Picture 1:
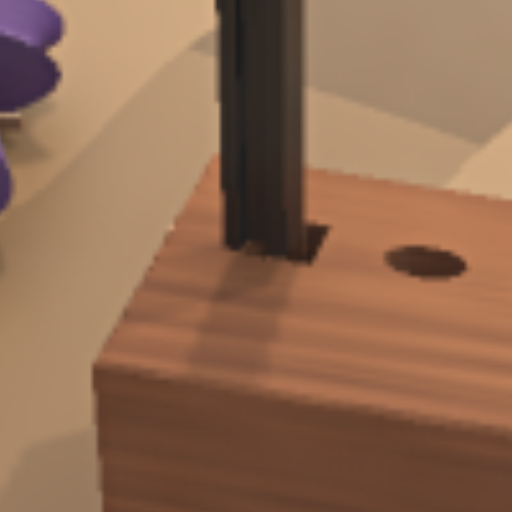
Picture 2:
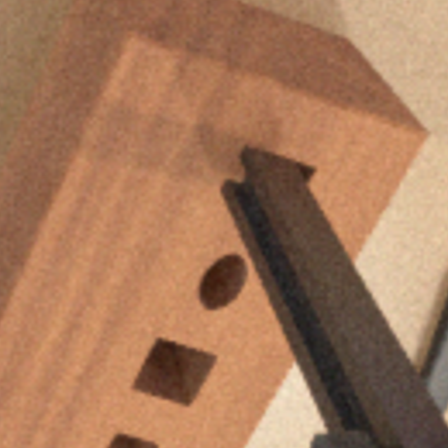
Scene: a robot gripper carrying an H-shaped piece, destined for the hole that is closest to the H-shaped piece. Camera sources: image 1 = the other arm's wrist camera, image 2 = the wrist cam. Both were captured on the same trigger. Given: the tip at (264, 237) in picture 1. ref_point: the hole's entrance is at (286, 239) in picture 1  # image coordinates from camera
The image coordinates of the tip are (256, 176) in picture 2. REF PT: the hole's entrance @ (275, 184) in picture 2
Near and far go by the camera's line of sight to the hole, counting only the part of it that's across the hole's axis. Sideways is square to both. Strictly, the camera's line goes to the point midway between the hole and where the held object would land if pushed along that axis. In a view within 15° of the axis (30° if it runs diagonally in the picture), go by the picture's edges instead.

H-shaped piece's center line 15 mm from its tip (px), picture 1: (262, 126)
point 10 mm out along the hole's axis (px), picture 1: (285, 168)
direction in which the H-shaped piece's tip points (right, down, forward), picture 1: [-0.09, 0.78, 0.62]
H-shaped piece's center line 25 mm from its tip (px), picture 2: (305, 270)
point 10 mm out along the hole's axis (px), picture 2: (293, 218)
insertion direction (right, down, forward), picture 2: [0.02, -0.45, 0.89]
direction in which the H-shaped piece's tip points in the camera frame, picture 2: [0.02, -0.45, 0.89]
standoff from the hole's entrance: 3 mm
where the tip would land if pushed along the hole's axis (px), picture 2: (251, 167)
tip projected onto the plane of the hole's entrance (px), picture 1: (264, 257)
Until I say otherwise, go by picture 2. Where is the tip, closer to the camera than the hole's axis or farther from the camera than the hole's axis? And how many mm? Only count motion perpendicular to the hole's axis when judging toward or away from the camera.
4 mm closer
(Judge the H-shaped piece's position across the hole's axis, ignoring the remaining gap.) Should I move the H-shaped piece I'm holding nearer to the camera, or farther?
I should move it farther.
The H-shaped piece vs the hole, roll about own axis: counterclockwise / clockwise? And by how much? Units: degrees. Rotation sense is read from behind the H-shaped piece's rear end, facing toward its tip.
2° clockwise
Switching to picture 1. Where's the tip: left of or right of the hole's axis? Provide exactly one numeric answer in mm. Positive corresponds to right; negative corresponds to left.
-2
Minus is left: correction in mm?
2 mm
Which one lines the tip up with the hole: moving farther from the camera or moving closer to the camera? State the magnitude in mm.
4 mm farther
